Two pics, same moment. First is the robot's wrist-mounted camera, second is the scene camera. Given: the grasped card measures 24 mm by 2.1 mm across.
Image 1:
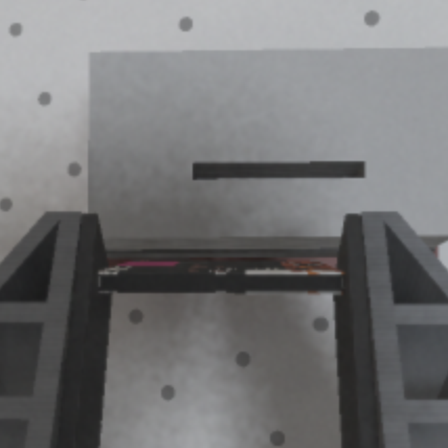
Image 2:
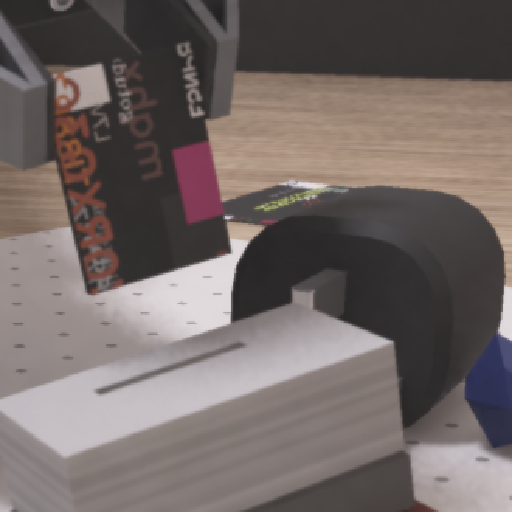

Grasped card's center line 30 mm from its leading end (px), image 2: x=117, y=74
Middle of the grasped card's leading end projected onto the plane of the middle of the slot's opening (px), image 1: x=226, y=273
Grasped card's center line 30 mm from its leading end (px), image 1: x=220, y=281
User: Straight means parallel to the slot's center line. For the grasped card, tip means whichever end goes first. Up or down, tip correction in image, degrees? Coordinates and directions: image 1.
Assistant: Down 7.2°
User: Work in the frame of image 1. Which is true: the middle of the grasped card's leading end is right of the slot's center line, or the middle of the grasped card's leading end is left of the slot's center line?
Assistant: Left
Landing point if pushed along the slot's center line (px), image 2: x=170, y=330
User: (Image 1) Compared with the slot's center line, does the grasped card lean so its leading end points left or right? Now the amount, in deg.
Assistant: Right, 0.2°
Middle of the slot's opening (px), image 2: x=171, y=367
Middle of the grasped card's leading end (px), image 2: x=160, y=273
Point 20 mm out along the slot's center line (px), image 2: x=149, y=234
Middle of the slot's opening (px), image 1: x=278, y=170
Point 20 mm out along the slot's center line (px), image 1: x=285, y=139
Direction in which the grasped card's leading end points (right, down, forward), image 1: [0.04, -0.07, 1.00]
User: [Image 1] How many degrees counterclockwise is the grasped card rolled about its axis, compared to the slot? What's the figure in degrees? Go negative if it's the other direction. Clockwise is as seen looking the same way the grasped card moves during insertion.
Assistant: -0.5
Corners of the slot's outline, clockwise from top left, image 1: x=192, y=162, x=365, y=161, x=365, y=178, x=192, y=179
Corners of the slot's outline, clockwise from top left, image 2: x=92, y=390, x=239, y=341, x=247, y=345, x=99, y=395
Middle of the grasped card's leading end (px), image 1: x=225, y=268
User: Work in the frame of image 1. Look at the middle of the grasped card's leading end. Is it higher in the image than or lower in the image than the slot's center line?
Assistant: Lower
